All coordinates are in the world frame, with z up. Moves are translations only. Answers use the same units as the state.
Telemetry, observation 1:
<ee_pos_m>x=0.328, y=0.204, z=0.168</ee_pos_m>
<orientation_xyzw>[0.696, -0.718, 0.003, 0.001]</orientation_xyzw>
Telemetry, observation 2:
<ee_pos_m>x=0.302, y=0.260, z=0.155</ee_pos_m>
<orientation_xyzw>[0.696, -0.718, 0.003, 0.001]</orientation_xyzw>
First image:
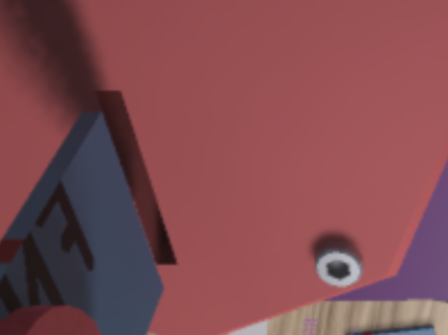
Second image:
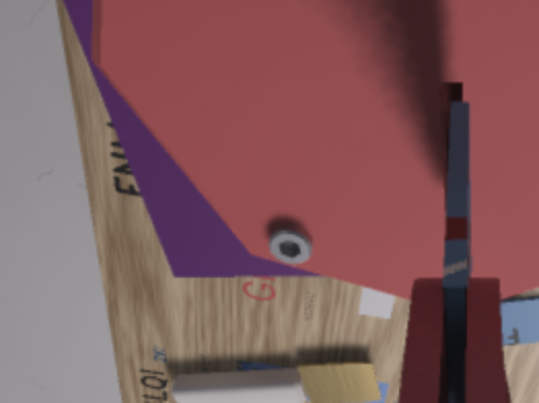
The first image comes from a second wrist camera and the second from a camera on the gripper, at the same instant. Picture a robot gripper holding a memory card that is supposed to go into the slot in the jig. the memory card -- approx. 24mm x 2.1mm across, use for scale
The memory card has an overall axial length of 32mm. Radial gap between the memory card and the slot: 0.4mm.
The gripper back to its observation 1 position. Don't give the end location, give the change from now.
x=0.026, y=-0.056, z=0.013
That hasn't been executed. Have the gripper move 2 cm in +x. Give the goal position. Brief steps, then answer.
Now at x=0.302, y=0.260, z=0.155
Move by x=0.020, y=0.000, z=0.000
x: 0.302 + 0.020 = 0.322
y: 0.260 + 0.000 = 0.260
z: 0.155 + 0.000 = 0.155
Answer: x=0.322, y=0.260, z=0.155
